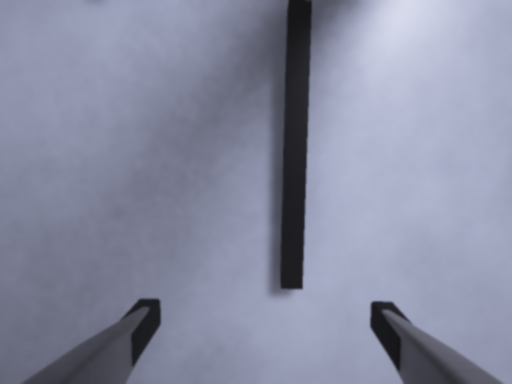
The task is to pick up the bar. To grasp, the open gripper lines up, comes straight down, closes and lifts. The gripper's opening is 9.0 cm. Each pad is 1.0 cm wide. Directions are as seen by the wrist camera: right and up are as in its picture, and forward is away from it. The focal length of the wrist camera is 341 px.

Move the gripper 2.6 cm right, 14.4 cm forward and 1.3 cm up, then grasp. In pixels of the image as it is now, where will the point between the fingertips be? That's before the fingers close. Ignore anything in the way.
(291, 238)

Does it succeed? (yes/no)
yes
